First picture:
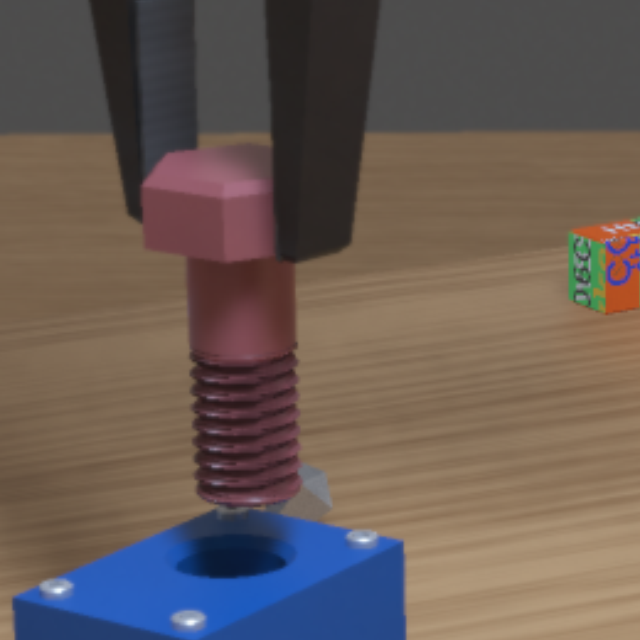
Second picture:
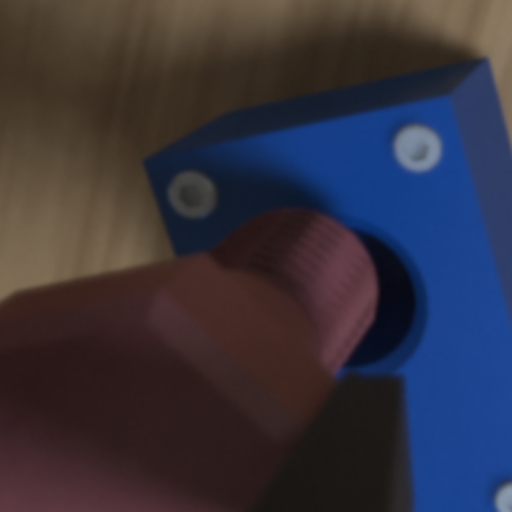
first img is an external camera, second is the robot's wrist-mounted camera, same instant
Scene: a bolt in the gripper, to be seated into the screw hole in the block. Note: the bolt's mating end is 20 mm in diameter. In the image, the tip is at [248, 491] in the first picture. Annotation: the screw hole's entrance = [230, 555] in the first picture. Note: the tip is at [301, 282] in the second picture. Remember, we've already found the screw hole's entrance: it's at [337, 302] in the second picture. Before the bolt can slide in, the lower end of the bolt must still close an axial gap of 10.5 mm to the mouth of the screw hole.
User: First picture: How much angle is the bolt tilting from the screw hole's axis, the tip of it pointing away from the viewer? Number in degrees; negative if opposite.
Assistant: 0
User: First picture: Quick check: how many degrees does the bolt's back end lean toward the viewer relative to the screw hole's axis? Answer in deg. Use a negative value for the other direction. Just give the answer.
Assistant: 0
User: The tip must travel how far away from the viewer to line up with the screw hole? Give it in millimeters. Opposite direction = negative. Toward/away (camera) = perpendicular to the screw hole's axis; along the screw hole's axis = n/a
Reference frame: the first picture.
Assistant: -4.9
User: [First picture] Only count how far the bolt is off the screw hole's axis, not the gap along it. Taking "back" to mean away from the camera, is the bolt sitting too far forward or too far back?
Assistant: too far back
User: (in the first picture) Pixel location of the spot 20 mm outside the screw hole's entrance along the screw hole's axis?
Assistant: [226, 450]
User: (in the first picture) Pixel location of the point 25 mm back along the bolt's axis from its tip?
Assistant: [243, 358]
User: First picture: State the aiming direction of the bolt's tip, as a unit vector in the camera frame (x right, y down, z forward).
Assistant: [0.03, 0.94, 0.35]
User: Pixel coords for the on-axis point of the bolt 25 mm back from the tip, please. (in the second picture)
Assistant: [240, 348]
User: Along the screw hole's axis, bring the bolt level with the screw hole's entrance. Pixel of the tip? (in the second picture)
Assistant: [322, 259]
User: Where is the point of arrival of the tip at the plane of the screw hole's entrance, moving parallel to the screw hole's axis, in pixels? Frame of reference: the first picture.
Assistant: [250, 546]
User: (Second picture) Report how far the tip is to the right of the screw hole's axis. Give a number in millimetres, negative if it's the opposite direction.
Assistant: -1.4
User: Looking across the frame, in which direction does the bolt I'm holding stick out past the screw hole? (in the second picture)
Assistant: To the left.
